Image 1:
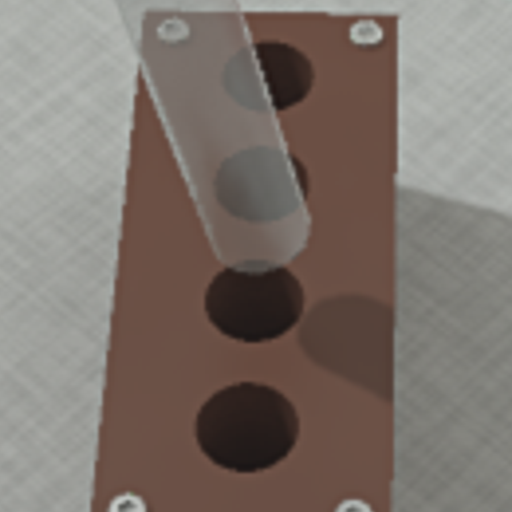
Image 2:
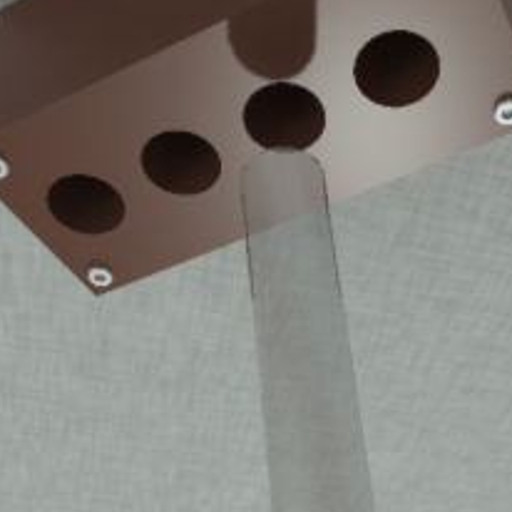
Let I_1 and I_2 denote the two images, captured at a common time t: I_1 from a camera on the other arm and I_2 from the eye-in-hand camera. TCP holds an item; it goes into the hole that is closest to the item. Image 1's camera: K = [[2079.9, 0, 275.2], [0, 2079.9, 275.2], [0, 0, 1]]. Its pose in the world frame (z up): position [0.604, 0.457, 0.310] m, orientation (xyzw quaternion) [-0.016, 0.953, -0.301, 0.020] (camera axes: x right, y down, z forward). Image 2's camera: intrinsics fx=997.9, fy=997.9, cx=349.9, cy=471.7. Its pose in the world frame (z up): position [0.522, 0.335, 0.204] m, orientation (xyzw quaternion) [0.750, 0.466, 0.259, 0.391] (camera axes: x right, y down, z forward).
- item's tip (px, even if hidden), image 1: (261, 234)
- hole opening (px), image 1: (254, 300)
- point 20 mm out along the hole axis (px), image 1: (249, 222)
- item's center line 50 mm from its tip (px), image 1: (181, 13)
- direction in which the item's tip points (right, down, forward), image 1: [0.20, 0.54, 0.82]
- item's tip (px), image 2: (281, 175)
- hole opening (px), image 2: (284, 119)
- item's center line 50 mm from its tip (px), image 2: (313, 428)
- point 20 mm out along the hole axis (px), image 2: (282, 191)
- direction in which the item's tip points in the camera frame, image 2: [-0.13, -0.89, 0.44]
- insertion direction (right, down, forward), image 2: [-0.02, -0.83, 0.56]
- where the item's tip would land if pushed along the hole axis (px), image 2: (283, 110)
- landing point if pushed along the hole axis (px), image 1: (265, 304)
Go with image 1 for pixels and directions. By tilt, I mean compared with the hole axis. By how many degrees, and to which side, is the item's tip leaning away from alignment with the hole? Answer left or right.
10 degrees, right
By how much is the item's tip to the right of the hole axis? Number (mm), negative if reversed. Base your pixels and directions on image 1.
+1.6
